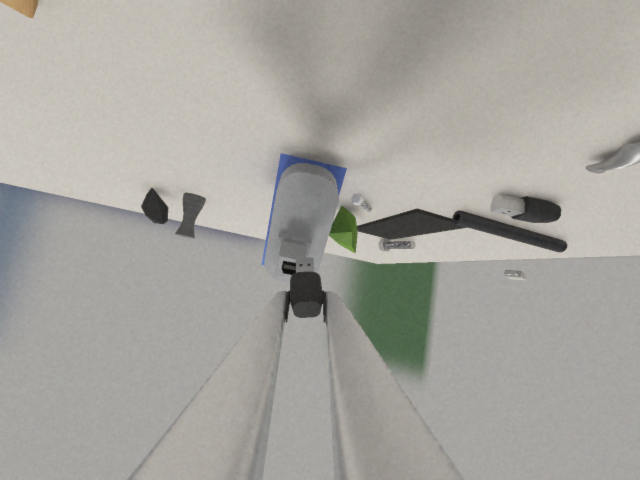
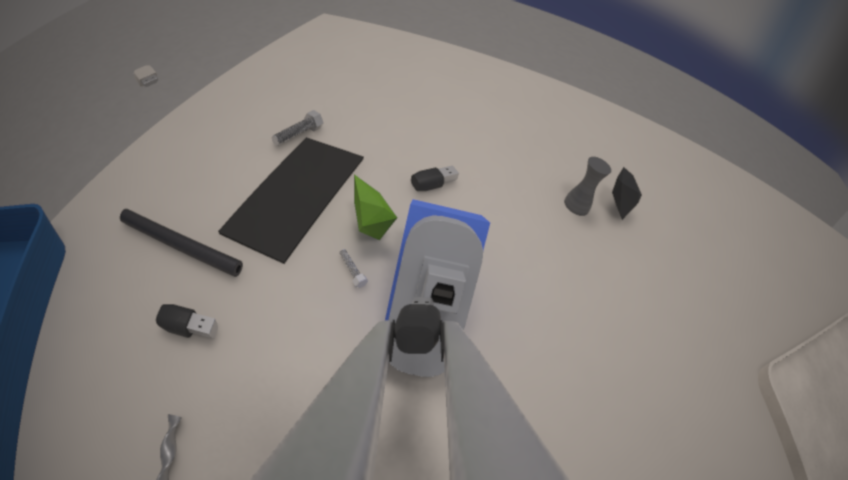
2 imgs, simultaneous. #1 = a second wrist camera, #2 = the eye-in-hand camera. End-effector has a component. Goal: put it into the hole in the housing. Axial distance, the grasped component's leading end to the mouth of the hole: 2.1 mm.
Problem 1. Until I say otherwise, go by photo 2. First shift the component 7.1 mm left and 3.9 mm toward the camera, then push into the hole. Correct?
No. That move goes the wrong way. Tilt the component's back end 3 degrees right, pivoting on its leading end. Twist it 13 degrees clockwise, as seen from its back end. Move the component 7.1 mm right and 3.9 mm toward the camera. Then push it straight in.
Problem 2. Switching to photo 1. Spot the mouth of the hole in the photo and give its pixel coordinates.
(290, 268)
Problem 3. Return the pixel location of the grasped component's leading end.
(304, 263)
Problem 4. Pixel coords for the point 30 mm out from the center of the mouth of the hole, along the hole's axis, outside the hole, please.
(284, 314)
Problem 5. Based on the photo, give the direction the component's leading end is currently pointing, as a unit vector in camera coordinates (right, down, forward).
[-0.06, -0.52, 0.85]
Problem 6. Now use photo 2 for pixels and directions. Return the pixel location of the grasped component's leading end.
(422, 307)
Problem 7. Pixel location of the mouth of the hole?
(443, 293)
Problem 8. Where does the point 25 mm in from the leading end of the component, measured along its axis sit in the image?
(416, 334)
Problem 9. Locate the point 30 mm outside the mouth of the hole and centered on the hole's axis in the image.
(447, 326)
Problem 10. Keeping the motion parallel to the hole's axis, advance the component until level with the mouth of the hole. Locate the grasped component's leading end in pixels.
(422, 305)
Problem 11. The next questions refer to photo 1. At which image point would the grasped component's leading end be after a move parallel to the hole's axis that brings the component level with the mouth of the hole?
(304, 261)
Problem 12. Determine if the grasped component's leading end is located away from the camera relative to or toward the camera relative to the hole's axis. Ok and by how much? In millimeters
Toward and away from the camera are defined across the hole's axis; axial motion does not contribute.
Toward, 4.8 mm
